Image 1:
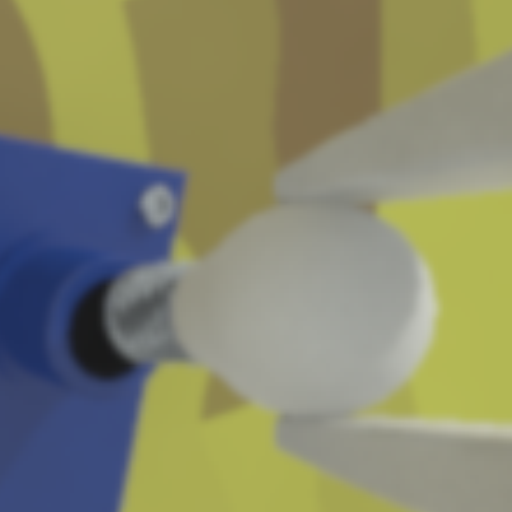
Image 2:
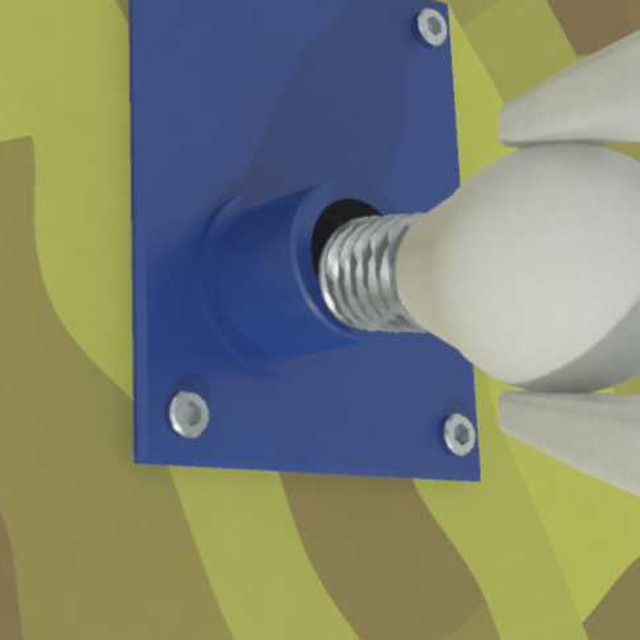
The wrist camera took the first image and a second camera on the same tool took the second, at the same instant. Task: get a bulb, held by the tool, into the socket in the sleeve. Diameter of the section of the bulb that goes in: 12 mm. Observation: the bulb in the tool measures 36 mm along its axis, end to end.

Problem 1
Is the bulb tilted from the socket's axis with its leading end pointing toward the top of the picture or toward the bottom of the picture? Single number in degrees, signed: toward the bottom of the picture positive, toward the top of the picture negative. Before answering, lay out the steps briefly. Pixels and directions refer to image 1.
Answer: Leading end at (143, 314)
30 mm back along its center line: (348, 308)
If it were straight, that would be at (329, 363)
The difference has a component of 58.4 px toward the top of the picture
At about 10.45 px/mm, that's 58.4 / 10.45 = 5.6 mm
Its back end leans asin(5.6 / 30) = 11° that way, so its leading end points toward the bottom of the picture
So: 11

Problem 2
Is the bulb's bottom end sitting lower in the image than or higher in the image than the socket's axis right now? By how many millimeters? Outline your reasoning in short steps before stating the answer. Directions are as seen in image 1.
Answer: Leading end at (143, 314), socket at (112, 329)
Gap along the axis ≈ 2.6 mm
Pushed straight in, it lands at (131, 310)
Its miss has a component of 22.7 px toward the top of the picture
Scale that way ≈ 8.1 px/mm
Offset = 22.7 / 8.1 = 2.8 mm
So: higher, 2.8 mm

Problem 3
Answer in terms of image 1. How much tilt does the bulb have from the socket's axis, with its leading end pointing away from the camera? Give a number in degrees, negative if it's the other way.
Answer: -1

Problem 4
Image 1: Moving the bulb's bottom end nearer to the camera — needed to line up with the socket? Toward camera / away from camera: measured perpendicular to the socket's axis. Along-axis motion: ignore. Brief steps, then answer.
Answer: Image 1: leading end at (143, 314), socket at (112, 329)
Image 2: leading end at (361, 274), socket at (358, 257)
Let g be the gap along the axis, d the offset away from image 1's camera, and s the offset downward in image 1
s ≈ -2.8 mm
In image 1 it looks 2.9 mm out along the axis: 0.58 g + 0.82 d + 0.01 s = 2.9
In image 2 it looks -0.2 mm out along the axis: 0.71 g - 0.63 d + 0.31 s = -0.2
Solving: g = 2.5 mm, d = 1.8 mm
So: yes
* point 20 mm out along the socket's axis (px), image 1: (219, 361)
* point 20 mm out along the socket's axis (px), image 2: (508, 214)
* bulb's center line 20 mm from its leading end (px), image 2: (509, 270)
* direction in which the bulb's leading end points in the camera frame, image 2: [-0.42, 0.01, 0.91]
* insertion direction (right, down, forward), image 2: [-0.47, 0.18, 0.86]
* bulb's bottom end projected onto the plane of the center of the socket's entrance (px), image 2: (344, 278)

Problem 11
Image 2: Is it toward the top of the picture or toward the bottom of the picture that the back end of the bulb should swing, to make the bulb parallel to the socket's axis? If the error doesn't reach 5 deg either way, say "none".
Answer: up

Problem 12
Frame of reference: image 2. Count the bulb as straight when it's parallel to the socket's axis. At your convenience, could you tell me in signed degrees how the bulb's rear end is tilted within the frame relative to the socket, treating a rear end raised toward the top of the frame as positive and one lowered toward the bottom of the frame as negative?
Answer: -9°
